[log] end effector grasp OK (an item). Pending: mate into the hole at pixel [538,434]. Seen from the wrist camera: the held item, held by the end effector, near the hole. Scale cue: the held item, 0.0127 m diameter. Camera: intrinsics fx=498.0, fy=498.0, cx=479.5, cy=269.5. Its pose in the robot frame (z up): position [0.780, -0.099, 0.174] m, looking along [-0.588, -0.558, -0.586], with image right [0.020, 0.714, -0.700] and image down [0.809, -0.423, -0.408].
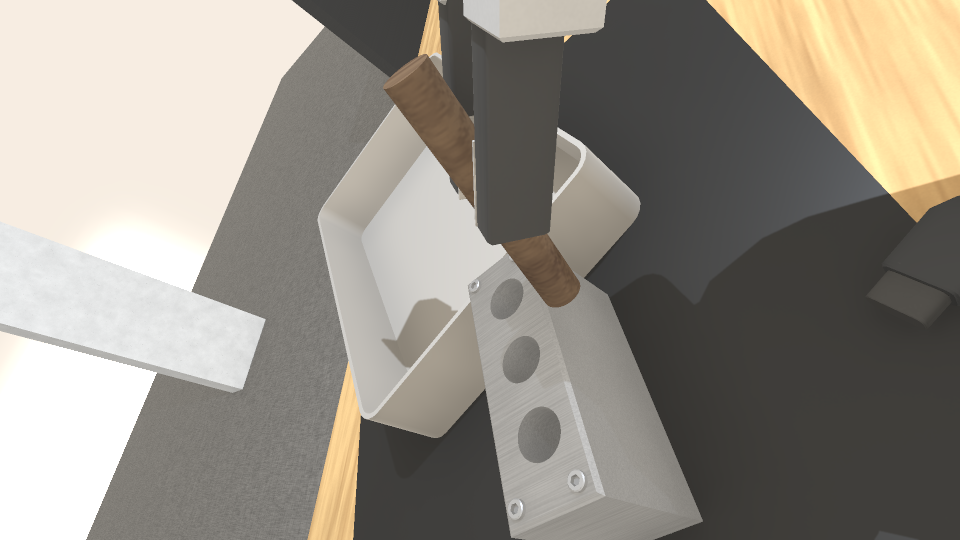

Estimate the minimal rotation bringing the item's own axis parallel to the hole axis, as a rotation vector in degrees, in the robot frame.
[11, 13, 0]
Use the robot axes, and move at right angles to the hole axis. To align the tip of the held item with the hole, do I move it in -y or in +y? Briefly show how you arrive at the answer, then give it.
Move down in the image ≈ 41.7 mm, along [0.77, -0.64, 0.00]
Move away from the camera ≈ -12.8 mm, along [-0.64, -0.77, 0.00]
y: 41.7 × -0.64 + -12.8 × -0.77 = -16.8 mm
So: -y
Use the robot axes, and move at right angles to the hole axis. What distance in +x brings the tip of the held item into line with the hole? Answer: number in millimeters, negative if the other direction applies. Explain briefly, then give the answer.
Move down in the image ≈ 41.7 mm, along [0.77, -0.64, 0.00]
Move away from the camera ≈ -12.8 mm, along [-0.64, -0.77, 0.00]
x: 41.7 × 0.77 + -12.8 × -0.64 = 40.3 mm
So: +40.3
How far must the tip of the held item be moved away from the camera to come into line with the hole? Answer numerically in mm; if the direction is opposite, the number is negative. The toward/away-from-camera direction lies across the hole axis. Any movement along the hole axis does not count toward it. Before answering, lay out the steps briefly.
Tip at (561, 291), hole at (538, 434)
Gap along the axis ≈ 3.1 mm
Pushed straight in, it lands at (567, 295)
Its miss has a component of 31.9 px away from the camera
Scale that way ≈ 2.49 px/mm
Offset = 31.9 / 2.49 = 12.8 mm
So: -12.8
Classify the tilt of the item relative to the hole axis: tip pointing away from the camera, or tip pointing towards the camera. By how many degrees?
Away, 1°
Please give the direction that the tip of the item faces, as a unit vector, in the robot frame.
[0.22, -0.19, -0.96]
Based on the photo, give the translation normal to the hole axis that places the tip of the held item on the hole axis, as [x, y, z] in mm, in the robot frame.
[40.4, -16.6, 0.0]
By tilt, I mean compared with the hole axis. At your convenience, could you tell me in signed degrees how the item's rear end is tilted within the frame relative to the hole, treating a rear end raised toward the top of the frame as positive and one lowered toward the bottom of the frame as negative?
+17°
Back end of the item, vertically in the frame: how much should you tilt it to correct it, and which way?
17°, down
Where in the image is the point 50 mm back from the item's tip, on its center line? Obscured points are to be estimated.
(476, 172)
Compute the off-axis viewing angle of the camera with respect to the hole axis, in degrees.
41°
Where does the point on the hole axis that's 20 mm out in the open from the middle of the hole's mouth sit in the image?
(491, 418)
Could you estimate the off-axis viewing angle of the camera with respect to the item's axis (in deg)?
50°
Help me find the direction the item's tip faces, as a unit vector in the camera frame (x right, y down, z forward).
[0.53, 0.65, 0.54]
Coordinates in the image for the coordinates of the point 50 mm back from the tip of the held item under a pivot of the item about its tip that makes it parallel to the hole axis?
(444, 217)
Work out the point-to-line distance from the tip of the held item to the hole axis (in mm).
43.7 mm
